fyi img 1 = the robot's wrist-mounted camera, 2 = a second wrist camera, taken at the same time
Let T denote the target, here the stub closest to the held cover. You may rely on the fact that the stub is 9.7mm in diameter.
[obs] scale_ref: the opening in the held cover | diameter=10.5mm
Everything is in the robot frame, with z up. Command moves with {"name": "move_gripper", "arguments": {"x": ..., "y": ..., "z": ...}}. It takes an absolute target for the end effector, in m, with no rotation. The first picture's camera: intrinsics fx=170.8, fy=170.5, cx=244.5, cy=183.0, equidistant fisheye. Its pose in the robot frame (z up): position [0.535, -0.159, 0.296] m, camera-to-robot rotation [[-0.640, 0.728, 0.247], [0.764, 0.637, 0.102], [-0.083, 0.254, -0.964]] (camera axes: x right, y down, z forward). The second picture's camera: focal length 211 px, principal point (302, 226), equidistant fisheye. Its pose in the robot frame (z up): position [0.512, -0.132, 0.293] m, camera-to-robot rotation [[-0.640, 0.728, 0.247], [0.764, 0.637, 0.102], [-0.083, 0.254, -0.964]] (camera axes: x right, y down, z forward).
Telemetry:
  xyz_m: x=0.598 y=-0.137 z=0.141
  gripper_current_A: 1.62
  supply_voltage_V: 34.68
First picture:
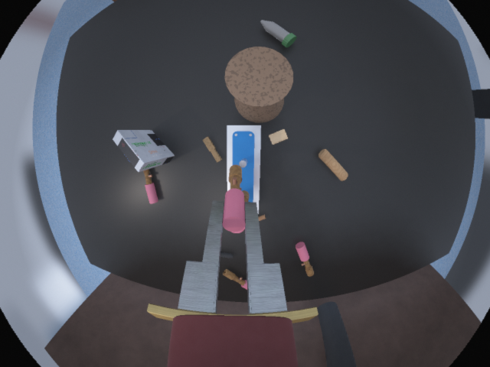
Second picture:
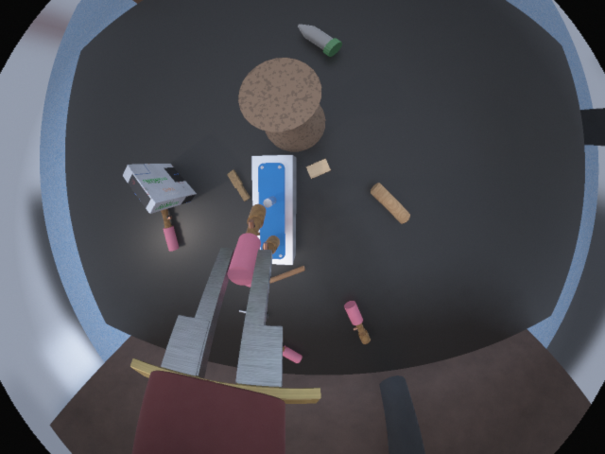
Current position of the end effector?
x=0.598 y=-0.137 z=0.141
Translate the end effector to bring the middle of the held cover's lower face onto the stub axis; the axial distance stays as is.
{"name": "move_gripper", "arguments": {"x": 0.587, "y": -0.135, "z": 0.141}}
